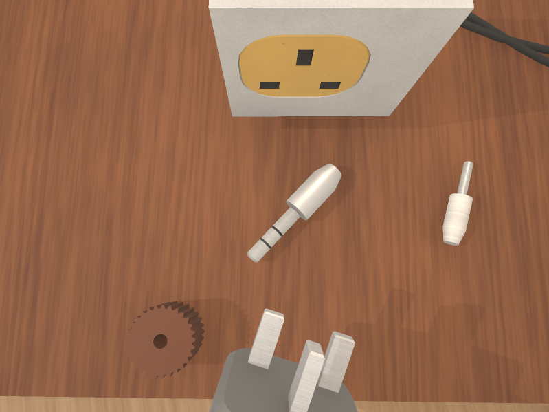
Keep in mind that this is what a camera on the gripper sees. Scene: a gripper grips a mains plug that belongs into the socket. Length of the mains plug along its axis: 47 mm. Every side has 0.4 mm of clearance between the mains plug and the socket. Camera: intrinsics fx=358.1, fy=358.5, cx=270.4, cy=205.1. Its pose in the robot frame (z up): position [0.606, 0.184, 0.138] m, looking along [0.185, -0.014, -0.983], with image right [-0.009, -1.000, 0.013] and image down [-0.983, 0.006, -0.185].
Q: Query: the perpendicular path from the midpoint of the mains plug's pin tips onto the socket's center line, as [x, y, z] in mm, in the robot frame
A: [0.0, 0.1, -7.3]

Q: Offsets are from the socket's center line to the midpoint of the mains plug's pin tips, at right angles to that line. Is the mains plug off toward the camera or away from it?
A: toward

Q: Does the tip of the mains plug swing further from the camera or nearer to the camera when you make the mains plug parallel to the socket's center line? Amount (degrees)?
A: further, 9.6 degrees

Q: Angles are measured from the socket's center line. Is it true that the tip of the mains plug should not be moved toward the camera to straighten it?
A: Yes

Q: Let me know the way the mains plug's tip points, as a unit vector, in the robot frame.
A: [0.93, -0.32, 0.20]

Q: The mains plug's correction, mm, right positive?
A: -0.9 mm

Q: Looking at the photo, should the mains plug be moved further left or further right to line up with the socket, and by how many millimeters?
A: Further left, 0.9 mm

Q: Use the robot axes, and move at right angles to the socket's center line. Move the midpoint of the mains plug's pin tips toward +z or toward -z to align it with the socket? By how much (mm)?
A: -z, 7.3 mm

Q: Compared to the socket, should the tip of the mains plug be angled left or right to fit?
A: Left.

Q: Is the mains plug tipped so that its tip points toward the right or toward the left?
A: Its tip points toward the right.
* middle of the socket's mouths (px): (302, 70)
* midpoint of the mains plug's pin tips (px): (312, 336)
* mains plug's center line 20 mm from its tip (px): (289, 404)
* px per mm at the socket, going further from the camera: 1.6
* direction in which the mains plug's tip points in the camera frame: [0.31, -0.95, -0.02]
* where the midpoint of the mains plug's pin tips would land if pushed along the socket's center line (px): (304, 58)
